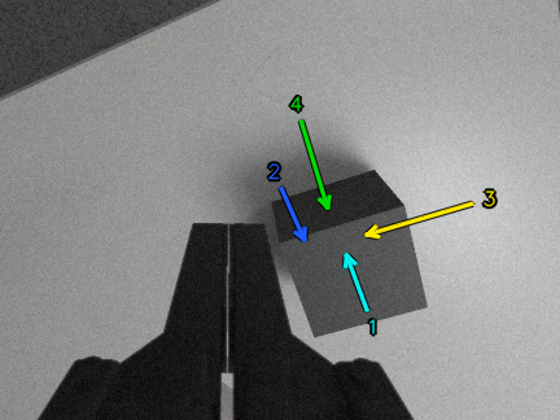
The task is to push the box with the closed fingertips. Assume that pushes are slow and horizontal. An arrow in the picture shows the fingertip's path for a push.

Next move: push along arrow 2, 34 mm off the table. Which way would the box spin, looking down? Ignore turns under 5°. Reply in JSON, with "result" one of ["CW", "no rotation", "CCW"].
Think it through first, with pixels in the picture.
The push goes from (281, 188) to (304, 239).
In the picture, it goes mostly down.
The center of mass is at (345, 251). Projected to the push's height, it's at (349, 260).
The push's line passes left of the center of mass.
Pushing down, left of the center of mass, turns it counterclockwise.
Answer: {"result": "CCW"}
